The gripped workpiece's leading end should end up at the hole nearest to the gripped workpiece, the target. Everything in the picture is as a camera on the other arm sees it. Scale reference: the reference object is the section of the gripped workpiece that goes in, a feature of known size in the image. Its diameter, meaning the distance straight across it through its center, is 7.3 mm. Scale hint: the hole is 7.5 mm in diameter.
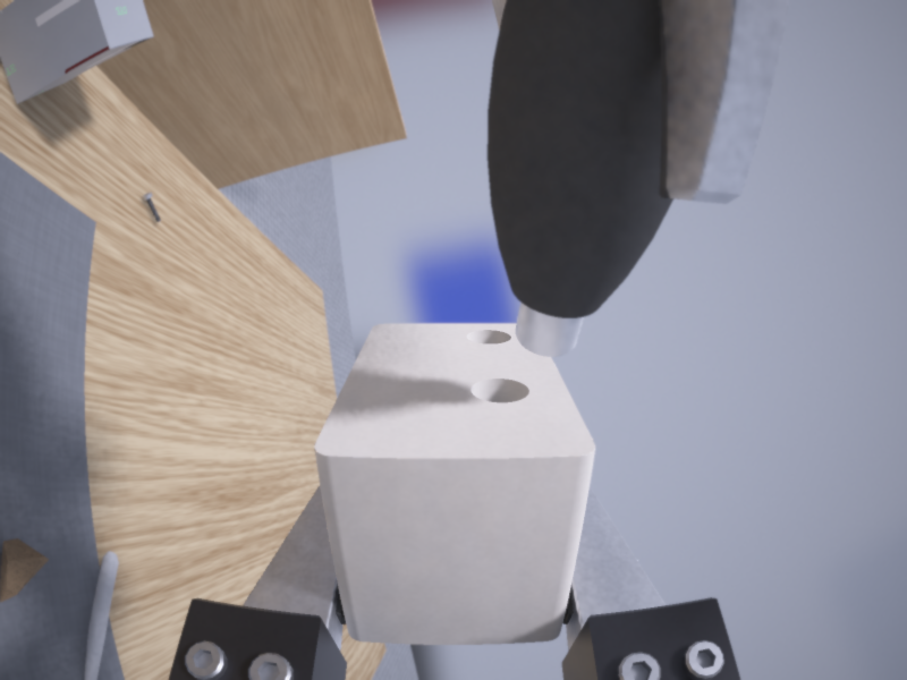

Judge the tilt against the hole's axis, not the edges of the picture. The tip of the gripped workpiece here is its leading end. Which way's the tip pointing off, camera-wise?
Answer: Away from the camera.
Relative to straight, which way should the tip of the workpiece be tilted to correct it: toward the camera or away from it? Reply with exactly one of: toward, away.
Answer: toward
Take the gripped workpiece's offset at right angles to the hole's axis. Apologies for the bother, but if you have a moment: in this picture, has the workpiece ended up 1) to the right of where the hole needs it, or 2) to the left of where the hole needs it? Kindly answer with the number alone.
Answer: 1
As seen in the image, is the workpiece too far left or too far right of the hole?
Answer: Too far right
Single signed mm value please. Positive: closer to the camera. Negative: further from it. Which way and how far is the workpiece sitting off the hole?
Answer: 3.1
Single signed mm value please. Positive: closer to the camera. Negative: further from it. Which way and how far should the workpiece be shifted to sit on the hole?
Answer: -3.1
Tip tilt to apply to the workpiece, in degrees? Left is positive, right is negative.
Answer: -7°
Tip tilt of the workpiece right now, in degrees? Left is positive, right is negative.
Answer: +7°
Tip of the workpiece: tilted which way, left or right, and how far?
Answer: 7° to the left
